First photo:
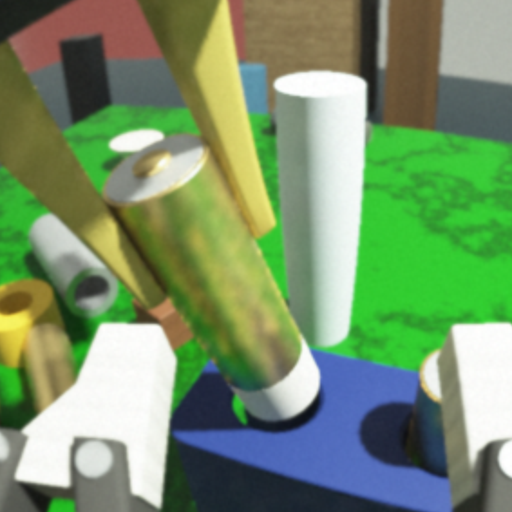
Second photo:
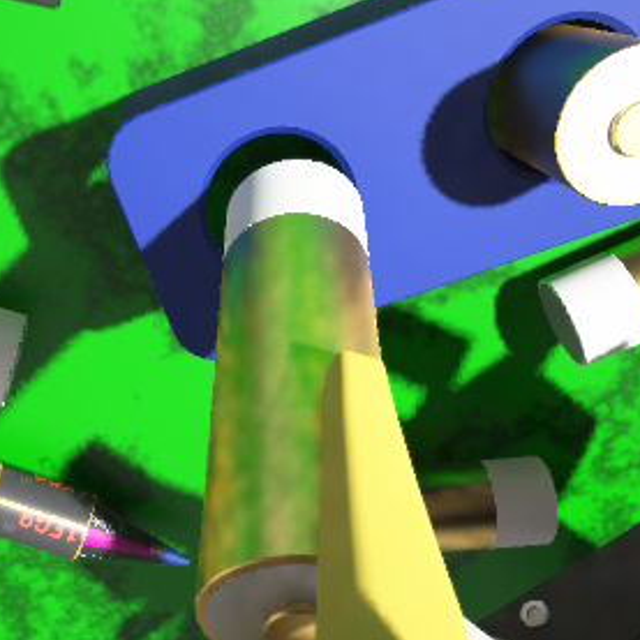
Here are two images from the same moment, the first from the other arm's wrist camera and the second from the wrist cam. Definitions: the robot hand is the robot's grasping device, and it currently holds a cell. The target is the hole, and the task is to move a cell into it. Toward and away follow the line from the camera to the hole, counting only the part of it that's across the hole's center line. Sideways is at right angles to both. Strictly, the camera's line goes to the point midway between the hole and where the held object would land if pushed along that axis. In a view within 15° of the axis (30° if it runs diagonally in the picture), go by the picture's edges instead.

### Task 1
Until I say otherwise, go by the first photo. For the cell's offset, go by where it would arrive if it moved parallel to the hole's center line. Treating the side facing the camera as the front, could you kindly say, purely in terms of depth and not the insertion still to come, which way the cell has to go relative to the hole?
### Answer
Toward the back

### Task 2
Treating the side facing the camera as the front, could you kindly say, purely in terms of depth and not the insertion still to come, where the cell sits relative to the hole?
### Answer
In front of it

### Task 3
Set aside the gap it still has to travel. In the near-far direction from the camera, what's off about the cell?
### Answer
It's too near the camera.

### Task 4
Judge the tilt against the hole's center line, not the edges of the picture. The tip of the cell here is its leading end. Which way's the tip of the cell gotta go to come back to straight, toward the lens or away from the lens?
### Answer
Toward

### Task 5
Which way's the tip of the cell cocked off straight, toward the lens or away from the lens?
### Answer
Away

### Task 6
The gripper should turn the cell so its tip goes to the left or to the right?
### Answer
So the tip goes to the left.

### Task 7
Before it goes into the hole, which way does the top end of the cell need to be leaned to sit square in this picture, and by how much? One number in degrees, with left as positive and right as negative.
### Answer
-17°

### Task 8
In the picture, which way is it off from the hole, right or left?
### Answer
right
